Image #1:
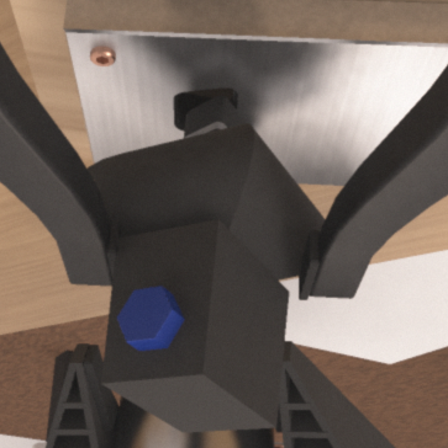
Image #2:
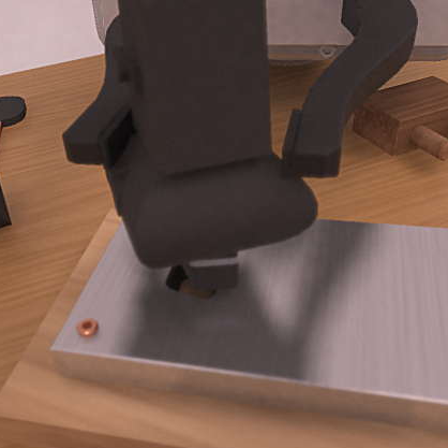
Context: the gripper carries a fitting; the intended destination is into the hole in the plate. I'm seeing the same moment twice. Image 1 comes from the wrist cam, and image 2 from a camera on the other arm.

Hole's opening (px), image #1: x=205, y=113
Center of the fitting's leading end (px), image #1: x=221, y=123
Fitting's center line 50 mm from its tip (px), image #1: x=192, y=402
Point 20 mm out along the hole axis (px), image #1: x=198, y=220
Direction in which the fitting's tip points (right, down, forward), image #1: [0.11, -0.88, 0.46]
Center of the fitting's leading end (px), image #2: x=208, y=272
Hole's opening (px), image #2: x=196, y=270
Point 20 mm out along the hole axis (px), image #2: x=189, y=183
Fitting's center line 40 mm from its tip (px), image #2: x=189, y=60
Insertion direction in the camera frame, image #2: [0.07, 0.73, 0.68]
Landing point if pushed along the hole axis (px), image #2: x=208, y=276
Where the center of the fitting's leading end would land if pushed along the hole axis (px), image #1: x=221, y=118

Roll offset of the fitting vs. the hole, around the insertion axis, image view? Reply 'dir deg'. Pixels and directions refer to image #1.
ccw 29.3

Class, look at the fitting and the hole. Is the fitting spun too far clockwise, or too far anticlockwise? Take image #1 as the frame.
anticlockwise

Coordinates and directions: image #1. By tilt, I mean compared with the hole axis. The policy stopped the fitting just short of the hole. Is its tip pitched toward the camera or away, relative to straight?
Its tip is pitched away from the camera.

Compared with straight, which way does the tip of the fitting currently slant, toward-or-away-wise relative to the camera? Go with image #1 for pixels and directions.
Away from the camera

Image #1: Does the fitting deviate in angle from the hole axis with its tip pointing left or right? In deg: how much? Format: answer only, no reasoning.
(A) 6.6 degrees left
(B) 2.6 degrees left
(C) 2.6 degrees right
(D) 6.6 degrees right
C

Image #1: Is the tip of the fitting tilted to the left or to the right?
The tip is tilted to the right.

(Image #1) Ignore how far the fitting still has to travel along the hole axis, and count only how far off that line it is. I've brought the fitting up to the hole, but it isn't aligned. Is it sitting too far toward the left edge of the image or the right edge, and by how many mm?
The right edge, 2.9 mm

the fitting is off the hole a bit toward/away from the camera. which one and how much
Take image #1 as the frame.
away, 1.4 mm

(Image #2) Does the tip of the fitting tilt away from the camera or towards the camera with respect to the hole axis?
Towards

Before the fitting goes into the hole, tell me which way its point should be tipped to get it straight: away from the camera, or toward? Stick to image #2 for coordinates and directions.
Away
